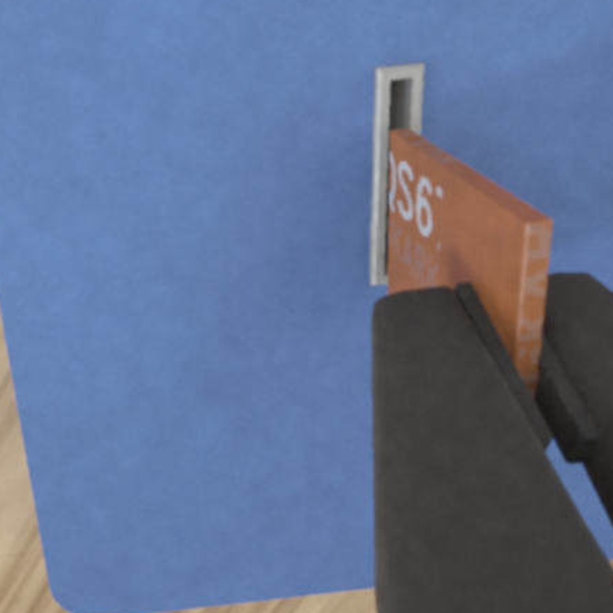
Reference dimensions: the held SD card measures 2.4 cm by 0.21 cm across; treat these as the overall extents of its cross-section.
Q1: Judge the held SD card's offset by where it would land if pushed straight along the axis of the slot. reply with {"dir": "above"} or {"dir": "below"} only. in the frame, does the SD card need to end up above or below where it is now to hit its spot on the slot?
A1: {"dir": "above"}
